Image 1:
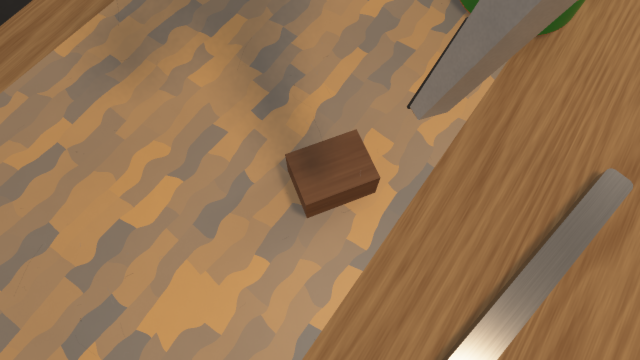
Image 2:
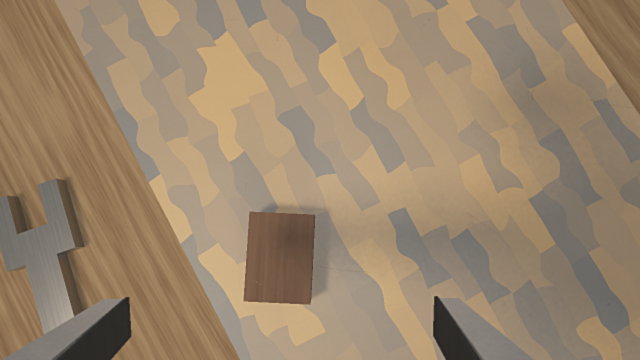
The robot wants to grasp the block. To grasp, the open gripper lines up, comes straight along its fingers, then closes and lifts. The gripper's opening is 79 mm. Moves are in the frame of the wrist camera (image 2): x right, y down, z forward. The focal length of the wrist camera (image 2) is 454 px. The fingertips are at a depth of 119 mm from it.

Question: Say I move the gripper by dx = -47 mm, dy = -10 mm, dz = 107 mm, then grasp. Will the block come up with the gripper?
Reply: No

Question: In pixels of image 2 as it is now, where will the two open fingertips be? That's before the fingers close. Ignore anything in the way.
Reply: (125, 231) and (284, 230)

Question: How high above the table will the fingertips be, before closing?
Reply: 12 mm

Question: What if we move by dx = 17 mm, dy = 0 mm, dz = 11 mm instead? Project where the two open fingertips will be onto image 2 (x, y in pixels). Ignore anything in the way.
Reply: (205, 304) and (481, 304)
